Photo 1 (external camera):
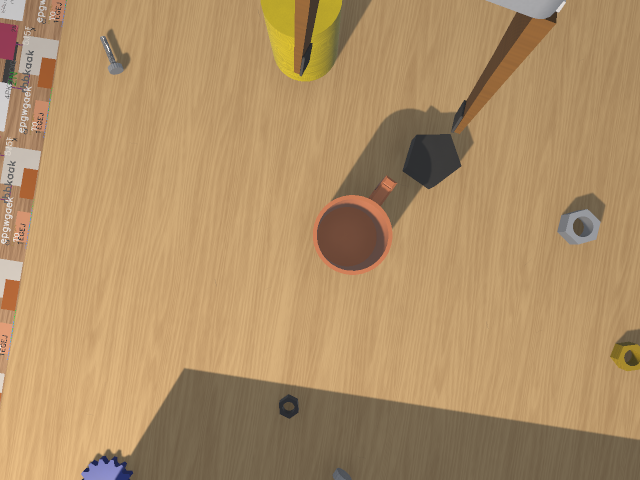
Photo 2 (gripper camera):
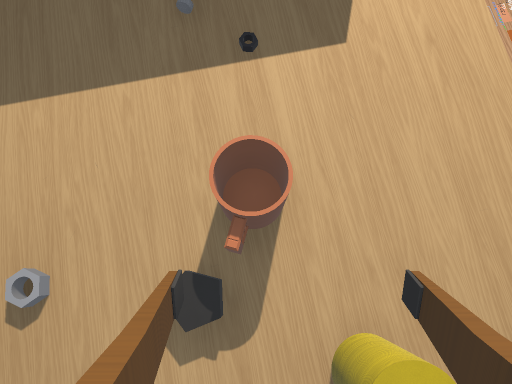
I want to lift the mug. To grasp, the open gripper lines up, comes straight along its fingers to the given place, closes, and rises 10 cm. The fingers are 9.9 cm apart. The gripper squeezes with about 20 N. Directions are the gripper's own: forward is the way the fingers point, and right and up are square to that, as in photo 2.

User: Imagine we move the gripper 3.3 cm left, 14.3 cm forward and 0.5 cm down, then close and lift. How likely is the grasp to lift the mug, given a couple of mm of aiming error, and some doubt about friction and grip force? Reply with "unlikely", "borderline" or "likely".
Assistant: likely
